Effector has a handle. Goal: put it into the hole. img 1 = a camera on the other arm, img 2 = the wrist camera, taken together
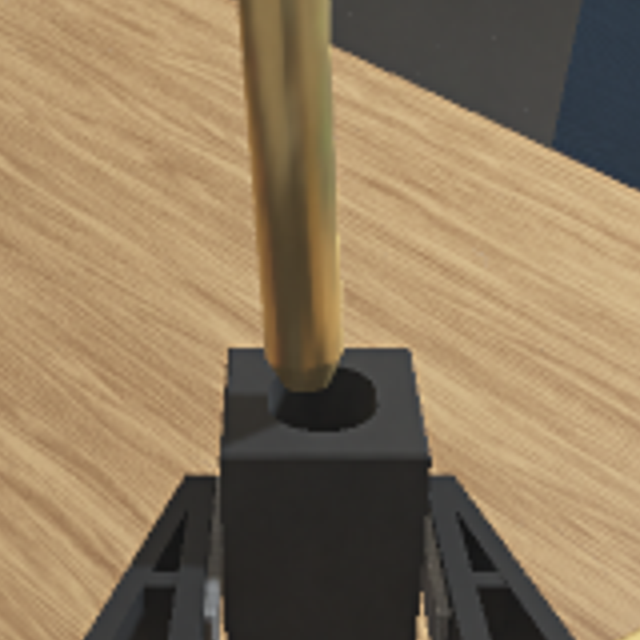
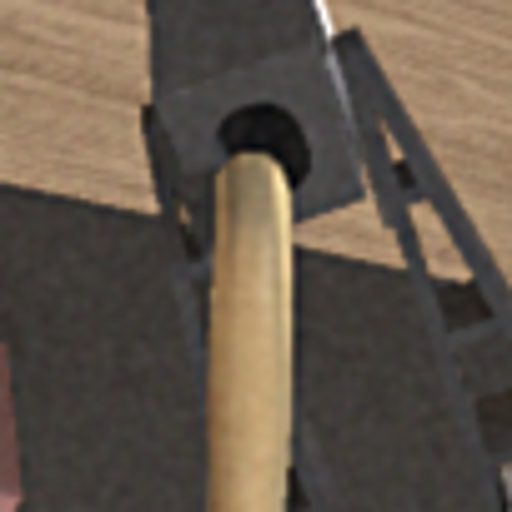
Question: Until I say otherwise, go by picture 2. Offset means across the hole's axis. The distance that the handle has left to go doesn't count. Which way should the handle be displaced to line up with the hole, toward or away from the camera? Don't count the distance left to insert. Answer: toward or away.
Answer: toward

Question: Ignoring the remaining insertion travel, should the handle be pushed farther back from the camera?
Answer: No.

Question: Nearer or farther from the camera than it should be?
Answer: farther

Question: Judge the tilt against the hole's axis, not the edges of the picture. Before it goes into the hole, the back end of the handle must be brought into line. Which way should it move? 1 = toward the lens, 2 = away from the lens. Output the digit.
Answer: 2

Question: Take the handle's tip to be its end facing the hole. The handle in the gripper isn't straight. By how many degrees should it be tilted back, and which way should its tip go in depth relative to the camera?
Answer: 3°, tip toward the camera

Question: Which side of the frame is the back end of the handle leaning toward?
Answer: Left

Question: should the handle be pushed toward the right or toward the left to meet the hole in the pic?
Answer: toward the right

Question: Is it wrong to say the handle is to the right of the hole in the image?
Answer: Yes
